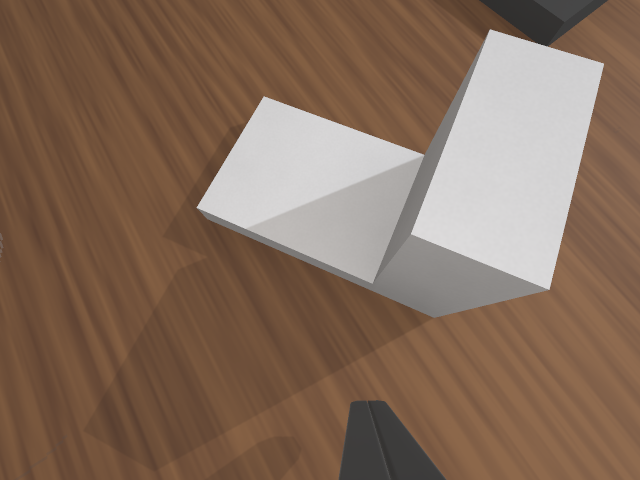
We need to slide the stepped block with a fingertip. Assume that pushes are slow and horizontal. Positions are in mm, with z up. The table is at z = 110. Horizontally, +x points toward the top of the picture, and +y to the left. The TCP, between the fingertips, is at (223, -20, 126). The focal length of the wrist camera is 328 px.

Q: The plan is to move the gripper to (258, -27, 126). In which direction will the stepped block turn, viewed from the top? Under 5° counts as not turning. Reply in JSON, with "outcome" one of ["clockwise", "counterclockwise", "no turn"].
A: {"outcome": "no turn"}

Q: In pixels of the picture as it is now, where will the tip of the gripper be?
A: (386, 273)

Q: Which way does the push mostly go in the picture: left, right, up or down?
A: up
